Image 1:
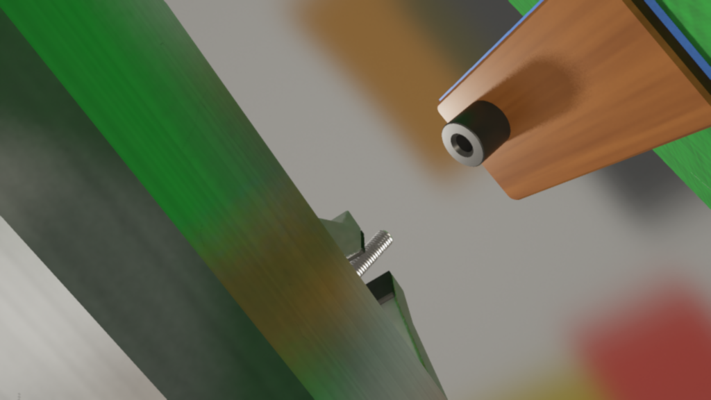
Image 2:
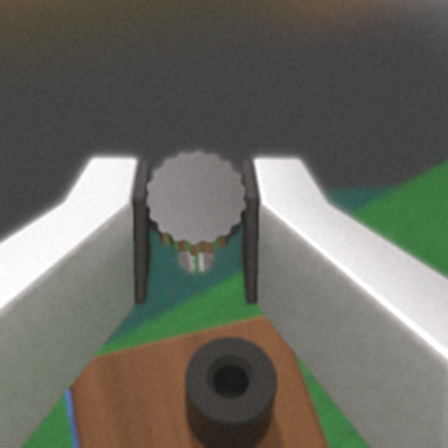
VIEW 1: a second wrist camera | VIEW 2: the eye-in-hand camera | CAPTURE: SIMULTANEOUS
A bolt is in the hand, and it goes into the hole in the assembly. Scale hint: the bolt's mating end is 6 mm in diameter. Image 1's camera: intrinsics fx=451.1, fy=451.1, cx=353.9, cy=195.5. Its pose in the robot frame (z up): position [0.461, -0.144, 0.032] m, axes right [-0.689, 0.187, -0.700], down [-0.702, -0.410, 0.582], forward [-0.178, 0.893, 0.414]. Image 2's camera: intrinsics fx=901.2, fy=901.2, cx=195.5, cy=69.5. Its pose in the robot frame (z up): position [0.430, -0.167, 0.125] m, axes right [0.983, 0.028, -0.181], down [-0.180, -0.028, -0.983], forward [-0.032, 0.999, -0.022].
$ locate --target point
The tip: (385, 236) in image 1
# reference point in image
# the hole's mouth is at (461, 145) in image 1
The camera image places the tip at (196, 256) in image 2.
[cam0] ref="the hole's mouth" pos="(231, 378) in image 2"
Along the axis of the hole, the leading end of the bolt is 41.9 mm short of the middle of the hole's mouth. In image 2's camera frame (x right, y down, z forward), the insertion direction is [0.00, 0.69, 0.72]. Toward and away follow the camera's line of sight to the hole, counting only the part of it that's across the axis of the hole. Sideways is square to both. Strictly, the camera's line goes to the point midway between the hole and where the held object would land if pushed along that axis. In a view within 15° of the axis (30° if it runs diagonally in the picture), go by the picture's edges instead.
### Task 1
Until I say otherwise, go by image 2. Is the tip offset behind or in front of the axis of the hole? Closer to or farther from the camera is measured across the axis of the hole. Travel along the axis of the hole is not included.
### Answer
behind
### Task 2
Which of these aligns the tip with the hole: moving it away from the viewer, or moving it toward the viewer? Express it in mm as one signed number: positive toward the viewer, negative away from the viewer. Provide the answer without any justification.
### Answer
1.1
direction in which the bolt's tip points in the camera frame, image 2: [0.00, 0.53, 0.85]
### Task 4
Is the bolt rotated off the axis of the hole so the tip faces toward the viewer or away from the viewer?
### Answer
away
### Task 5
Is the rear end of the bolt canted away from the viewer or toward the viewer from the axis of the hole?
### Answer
toward
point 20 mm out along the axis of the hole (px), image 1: (423, 178)
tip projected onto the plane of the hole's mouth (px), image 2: (195, 371)
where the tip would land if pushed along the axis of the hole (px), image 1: (469, 162)
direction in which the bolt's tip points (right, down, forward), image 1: [0.62, -0.57, 0.54]
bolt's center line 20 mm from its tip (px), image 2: (196, 207)
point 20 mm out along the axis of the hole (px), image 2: (234, 329)
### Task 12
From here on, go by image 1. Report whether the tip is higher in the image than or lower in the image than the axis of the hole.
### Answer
lower
